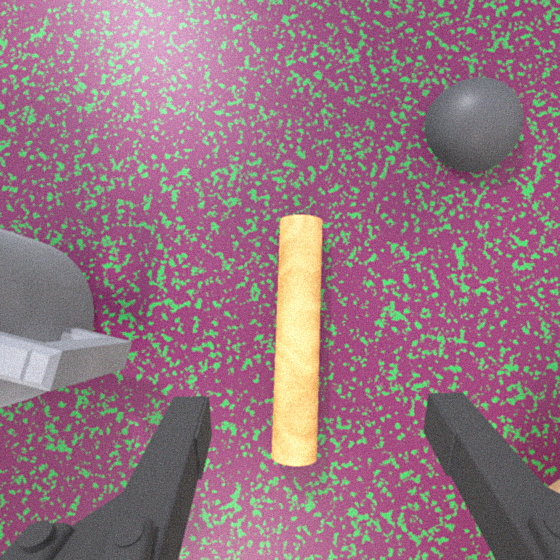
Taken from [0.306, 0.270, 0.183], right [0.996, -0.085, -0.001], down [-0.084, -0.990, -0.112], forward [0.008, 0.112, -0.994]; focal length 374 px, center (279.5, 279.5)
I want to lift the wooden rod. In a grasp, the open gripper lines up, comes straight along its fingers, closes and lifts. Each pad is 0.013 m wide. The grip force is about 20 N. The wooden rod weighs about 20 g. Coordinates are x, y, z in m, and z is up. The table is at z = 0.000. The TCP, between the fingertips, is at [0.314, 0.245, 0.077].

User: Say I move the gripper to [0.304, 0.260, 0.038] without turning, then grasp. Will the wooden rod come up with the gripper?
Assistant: No.
